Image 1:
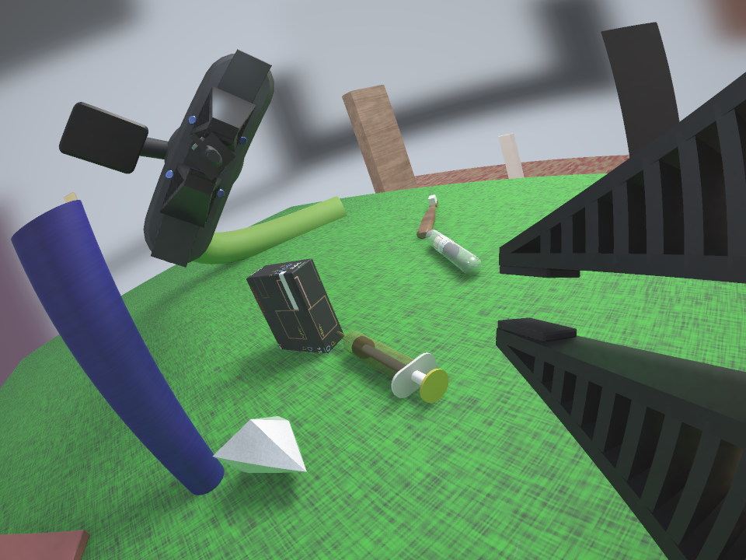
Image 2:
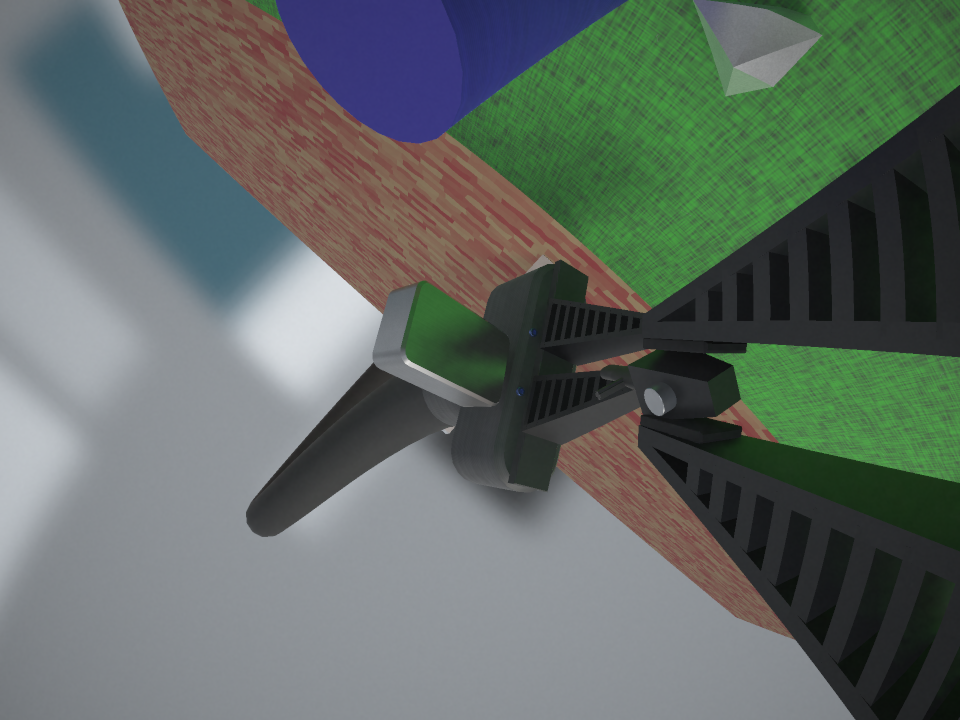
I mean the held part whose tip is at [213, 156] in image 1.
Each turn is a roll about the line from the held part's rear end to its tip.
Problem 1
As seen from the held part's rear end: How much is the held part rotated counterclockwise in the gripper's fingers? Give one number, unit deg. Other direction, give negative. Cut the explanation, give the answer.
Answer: 23

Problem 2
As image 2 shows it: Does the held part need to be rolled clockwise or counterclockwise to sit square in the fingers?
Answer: clockwise

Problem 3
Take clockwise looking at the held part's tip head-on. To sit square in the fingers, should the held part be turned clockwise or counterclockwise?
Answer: counterclockwise

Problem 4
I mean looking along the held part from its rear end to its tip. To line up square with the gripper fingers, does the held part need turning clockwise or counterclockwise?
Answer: clockwise
